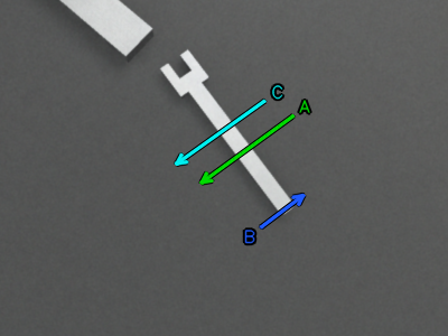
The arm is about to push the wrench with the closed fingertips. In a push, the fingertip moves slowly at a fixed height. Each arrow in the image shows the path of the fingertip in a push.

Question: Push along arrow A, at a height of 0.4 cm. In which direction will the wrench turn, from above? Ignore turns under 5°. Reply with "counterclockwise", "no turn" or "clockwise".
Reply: clockwise
